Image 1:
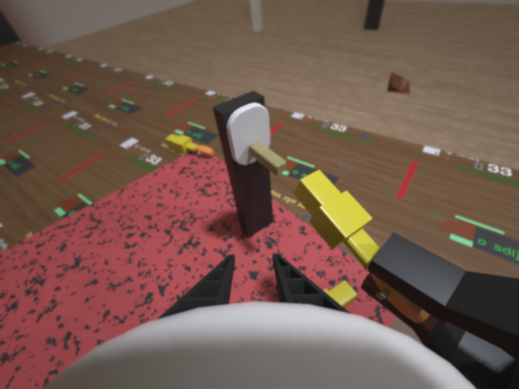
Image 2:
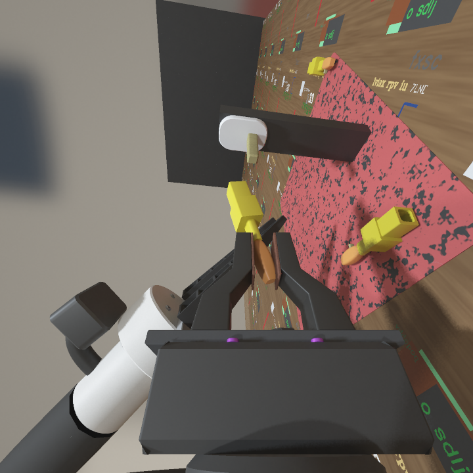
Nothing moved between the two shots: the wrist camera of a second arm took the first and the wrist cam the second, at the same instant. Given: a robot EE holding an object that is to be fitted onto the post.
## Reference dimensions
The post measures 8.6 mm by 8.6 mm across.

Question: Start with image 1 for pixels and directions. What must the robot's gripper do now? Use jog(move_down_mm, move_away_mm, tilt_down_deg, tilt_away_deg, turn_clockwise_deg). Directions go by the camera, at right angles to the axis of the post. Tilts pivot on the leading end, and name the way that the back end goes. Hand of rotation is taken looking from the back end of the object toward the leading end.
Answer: jog(2.6, 13.0, -11, -13, -4)
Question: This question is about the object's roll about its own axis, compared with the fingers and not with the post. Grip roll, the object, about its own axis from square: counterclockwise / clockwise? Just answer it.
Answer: clockwise
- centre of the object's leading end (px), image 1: [305, 181]
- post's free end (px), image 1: [281, 169]
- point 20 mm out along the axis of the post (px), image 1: [303, 186]
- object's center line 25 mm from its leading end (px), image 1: [339, 220]
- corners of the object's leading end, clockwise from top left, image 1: [299, 179], [319, 169], [311, 183], [292, 194]
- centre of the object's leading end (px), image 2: [236, 187]
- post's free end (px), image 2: [252, 160]
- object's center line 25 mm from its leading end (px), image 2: [245, 214]
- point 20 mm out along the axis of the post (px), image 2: [253, 177]
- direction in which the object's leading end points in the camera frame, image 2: [-0.28, -0.83, 0.49]
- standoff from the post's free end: 27 mm
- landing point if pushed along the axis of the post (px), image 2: [236, 164]
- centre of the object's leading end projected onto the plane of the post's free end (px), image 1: [273, 157]
